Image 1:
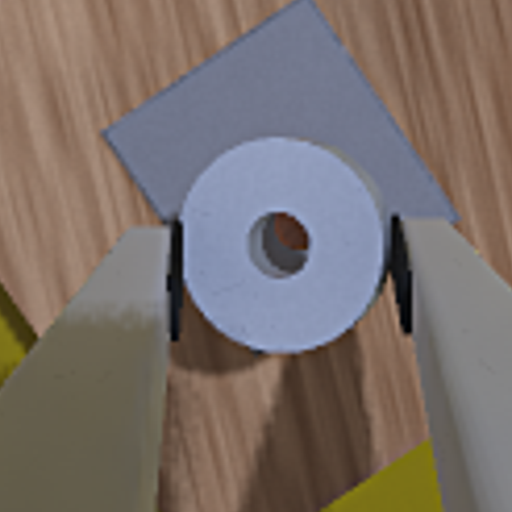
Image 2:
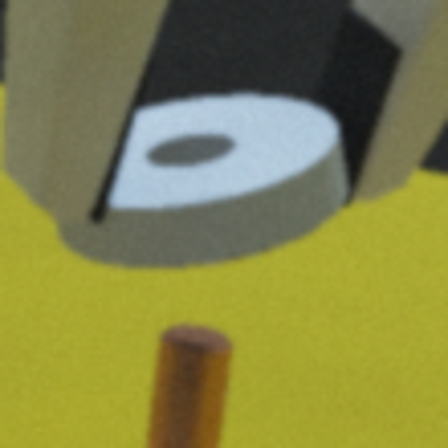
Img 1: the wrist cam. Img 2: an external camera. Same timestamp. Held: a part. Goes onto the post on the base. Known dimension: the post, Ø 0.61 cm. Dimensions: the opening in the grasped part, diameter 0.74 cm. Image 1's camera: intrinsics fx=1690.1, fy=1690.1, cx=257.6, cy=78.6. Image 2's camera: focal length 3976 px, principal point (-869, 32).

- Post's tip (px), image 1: (299, 226)
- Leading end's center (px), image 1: (292, 240)
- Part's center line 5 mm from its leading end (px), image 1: (280, 244)
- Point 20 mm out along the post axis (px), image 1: (303, 254)
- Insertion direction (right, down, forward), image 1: [0.00, -0.07, 1.00]
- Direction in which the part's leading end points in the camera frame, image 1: [0.29, 0.00, 0.96]
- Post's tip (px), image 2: (197, 334)
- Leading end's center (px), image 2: (201, 212)
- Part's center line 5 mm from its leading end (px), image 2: (191, 157)
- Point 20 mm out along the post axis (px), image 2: (226, 107)
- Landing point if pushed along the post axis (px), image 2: (185, 334)
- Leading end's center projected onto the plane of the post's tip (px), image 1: (290, 225)
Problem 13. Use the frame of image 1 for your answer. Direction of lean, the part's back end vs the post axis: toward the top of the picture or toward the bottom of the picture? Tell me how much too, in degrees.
4° up
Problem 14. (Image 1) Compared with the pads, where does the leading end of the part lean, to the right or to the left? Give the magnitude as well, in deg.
17° right
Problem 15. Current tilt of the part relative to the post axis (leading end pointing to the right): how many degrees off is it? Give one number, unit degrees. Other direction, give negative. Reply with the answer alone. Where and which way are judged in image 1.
17
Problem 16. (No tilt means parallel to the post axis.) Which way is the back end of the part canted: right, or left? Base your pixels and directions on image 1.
It's canted left.
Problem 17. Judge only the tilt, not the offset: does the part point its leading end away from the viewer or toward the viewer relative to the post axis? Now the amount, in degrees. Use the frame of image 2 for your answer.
7° away
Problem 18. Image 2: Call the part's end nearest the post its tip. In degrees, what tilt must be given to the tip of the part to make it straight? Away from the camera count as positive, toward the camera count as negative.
-7°
